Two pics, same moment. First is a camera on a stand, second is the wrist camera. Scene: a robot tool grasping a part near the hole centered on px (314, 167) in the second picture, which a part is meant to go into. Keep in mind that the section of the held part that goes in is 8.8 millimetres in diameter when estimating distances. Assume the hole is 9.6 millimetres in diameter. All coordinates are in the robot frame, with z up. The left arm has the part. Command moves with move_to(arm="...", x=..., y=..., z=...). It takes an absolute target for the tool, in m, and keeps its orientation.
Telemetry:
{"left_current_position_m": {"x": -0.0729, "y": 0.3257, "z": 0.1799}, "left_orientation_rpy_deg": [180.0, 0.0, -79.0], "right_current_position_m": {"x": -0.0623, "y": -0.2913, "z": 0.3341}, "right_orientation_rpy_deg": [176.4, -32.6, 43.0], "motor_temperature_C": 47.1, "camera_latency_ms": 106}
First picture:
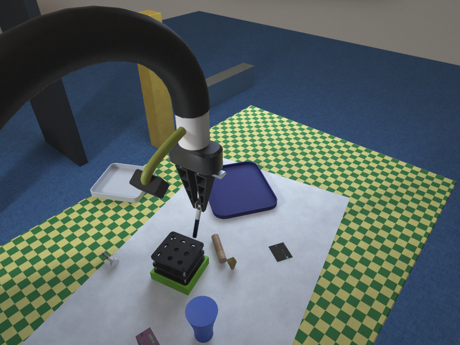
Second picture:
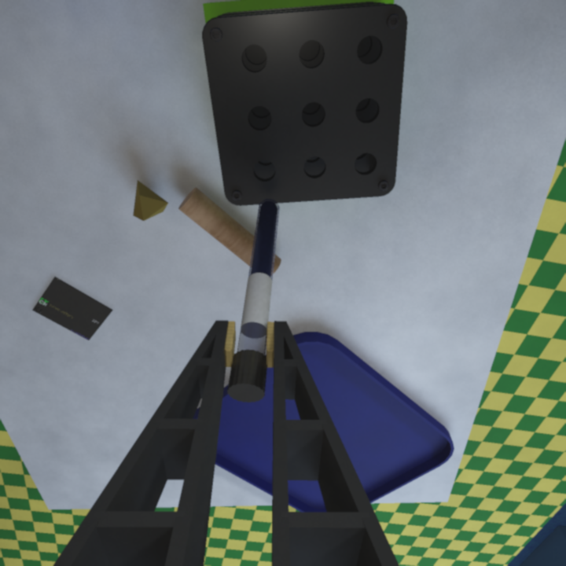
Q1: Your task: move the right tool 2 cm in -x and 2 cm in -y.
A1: move_to(arm="right", x=-0.0823, y=-0.3113, z=0.3341)
